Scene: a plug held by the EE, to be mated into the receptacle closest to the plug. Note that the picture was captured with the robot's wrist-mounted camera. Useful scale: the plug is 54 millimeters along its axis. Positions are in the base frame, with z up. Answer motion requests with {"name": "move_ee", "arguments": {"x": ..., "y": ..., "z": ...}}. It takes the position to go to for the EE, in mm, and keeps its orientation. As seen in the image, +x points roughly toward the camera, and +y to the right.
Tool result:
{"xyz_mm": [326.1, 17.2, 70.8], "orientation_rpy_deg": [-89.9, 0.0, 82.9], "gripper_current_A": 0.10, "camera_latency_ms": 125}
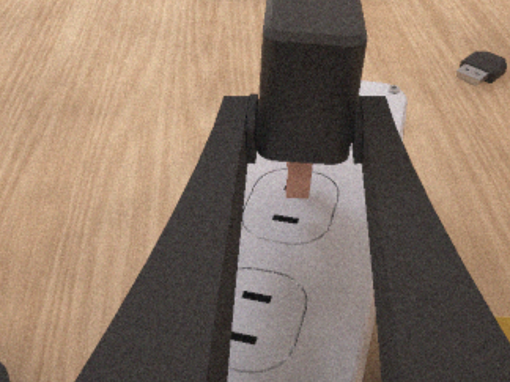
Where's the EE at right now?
[326.1, 17.2, 70.8]
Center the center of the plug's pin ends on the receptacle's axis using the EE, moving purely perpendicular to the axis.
{"name": "move_ee", "arguments": {"x": 329.1, "y": 15.1, "z": 70.8}}
